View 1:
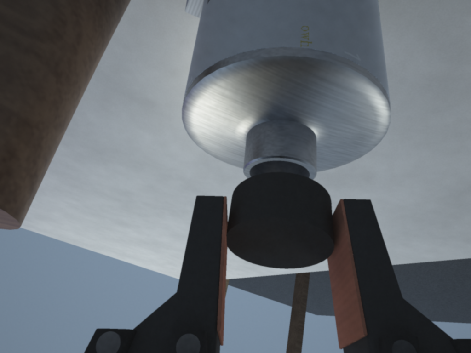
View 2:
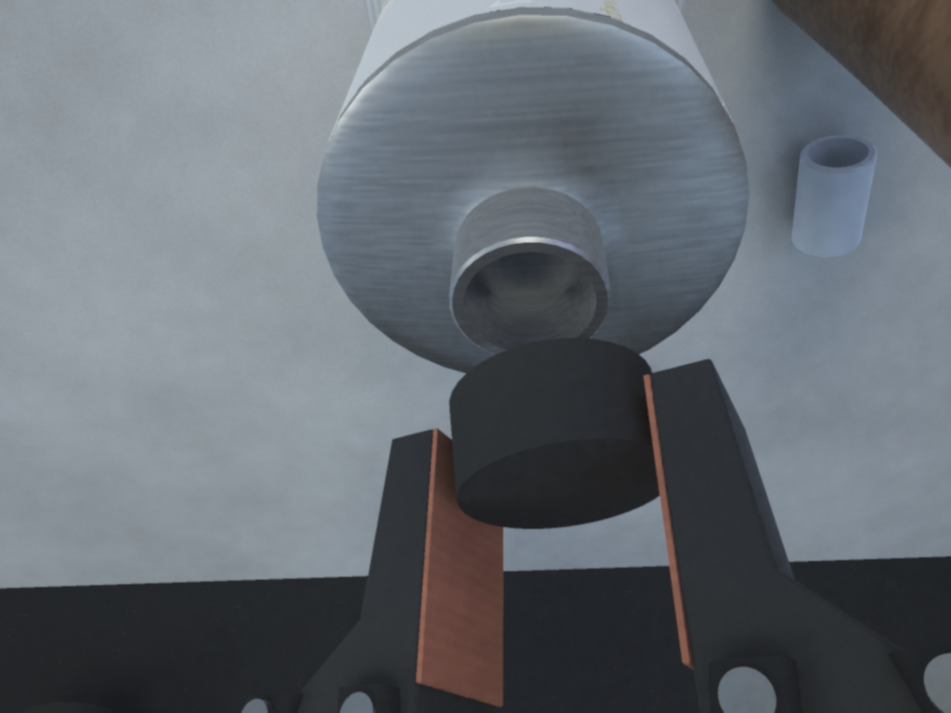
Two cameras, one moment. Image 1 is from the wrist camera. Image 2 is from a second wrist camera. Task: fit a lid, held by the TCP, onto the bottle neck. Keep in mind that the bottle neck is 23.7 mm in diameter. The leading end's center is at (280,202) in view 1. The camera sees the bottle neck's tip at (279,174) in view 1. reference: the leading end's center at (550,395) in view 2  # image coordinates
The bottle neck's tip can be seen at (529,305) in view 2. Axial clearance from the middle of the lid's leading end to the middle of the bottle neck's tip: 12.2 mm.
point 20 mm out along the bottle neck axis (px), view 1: (276,234)
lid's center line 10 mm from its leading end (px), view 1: (279,232)
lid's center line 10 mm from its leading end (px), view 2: (561,461)
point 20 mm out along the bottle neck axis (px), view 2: (531,410)
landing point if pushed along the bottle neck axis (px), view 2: (547,336)
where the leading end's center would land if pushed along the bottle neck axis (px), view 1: (282,165)

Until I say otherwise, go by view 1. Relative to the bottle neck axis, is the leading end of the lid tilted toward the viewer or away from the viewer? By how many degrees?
13° away

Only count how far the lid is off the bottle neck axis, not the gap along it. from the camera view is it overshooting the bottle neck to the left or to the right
to the right

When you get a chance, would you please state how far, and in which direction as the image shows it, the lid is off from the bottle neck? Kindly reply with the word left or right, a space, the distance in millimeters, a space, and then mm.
right 1 mm

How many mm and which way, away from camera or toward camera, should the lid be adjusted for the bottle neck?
7 mm away from the camera.

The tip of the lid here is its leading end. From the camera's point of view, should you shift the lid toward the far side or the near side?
The far side
